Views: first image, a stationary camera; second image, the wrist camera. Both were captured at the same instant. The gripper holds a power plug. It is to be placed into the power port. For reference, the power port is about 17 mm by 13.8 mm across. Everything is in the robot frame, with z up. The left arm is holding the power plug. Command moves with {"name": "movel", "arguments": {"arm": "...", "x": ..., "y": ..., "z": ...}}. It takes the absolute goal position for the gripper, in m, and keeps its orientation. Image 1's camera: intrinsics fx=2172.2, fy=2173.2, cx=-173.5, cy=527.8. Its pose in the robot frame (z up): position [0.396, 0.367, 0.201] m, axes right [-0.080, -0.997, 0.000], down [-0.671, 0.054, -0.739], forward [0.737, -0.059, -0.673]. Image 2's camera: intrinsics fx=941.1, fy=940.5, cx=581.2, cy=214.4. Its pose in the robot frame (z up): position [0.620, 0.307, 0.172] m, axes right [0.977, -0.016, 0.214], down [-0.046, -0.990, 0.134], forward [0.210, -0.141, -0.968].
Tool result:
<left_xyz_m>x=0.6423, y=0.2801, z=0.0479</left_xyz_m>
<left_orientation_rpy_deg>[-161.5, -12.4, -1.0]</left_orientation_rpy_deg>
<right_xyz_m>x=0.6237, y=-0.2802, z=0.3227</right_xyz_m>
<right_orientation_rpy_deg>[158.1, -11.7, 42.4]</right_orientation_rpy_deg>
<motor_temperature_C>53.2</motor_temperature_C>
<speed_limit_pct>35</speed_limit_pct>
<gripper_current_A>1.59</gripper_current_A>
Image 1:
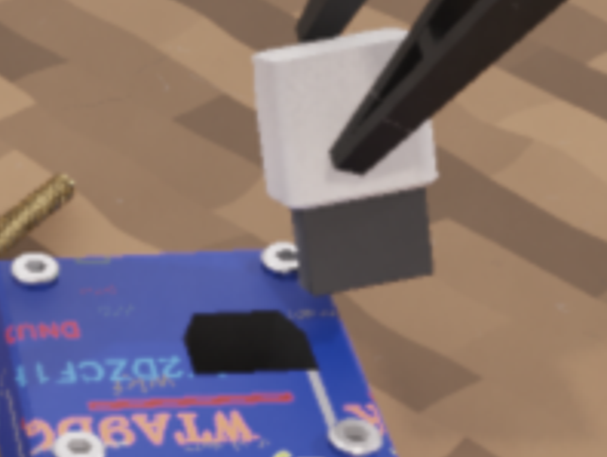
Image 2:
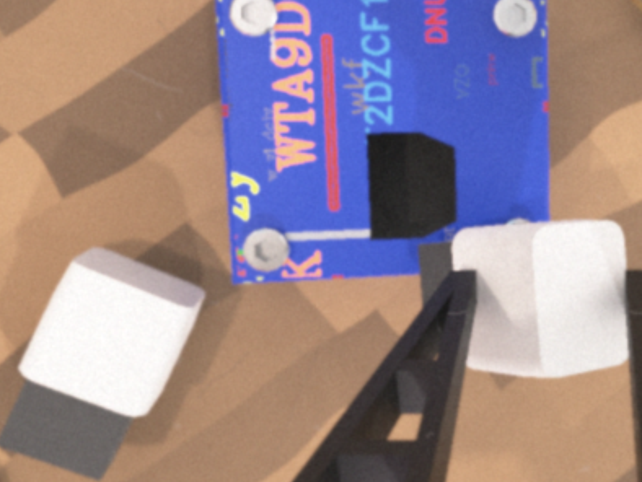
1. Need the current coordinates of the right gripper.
x=0.6237, y=-0.2802, z=0.3227
